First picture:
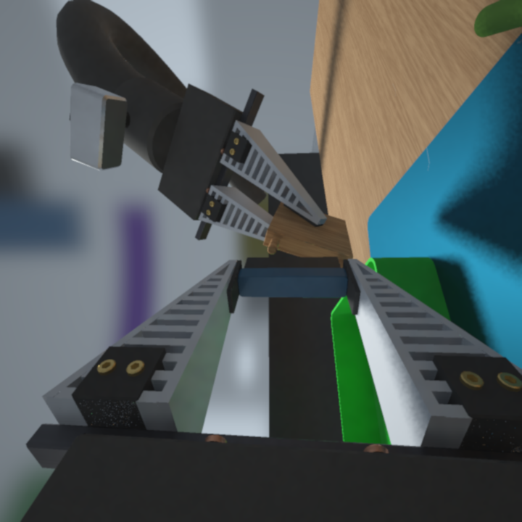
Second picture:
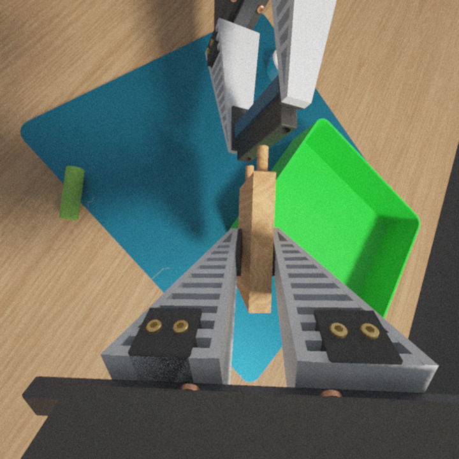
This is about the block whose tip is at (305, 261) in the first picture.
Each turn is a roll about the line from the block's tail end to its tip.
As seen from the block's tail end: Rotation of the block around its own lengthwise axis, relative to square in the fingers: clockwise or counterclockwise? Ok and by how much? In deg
10° clockwise
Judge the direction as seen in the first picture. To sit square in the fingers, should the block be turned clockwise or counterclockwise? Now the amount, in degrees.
10° clockwise
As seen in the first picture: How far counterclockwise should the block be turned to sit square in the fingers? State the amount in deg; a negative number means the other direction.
-10
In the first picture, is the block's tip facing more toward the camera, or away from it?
toward
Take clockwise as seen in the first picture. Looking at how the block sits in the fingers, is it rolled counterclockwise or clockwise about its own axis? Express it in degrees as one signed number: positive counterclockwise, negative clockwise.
10
